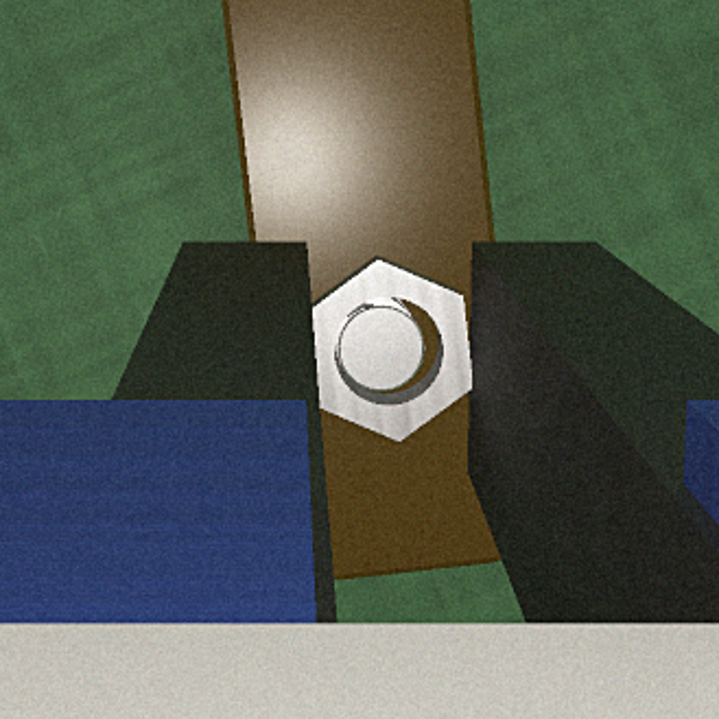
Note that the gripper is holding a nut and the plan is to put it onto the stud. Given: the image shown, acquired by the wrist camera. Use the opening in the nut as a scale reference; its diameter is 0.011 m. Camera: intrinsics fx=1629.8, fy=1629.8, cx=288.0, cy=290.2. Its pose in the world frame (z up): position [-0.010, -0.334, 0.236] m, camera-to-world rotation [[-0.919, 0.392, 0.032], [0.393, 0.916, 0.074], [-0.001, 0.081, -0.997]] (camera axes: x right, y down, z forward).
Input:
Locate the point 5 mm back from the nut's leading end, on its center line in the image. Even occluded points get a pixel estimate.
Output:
x=387, y=347
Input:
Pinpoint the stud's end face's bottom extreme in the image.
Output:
x=380, y=391
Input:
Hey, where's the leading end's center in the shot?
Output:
x=386, y=341
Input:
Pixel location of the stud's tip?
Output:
x=381, y=348
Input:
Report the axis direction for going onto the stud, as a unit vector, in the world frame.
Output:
[0.00, 0.00, -1.00]
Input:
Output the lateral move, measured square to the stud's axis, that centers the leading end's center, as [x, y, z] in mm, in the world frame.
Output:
[0.8, 1.6, 0.0]
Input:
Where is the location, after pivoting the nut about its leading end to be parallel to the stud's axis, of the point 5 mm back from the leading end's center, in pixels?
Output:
x=389, y=347
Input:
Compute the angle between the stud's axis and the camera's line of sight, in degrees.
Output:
7
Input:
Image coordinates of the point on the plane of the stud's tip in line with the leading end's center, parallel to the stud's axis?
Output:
x=381, y=332
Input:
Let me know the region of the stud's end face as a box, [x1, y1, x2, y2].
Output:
[337, 305, 424, 391]
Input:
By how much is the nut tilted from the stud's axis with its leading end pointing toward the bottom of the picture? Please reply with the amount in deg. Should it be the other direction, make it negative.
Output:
0
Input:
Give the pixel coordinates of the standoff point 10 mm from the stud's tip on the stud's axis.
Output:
x=386, y=359
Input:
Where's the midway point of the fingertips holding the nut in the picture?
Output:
x=387, y=356
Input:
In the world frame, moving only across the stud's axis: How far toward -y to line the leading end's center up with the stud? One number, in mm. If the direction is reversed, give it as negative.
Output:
-1.6
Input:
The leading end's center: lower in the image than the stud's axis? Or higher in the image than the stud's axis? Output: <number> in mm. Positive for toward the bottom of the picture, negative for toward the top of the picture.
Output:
-1.7
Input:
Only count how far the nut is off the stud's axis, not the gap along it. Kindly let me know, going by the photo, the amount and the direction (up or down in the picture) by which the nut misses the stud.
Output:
Up, 1.7 mm
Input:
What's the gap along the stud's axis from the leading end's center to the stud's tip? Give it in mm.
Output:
Can't tell exactly when looking along the axis: roughly 0 to 17 mm. A look from the side would settle it.
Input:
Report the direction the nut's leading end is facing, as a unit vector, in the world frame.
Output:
[-0.03, 0.01, -1.00]
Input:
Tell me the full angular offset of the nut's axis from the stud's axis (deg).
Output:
2
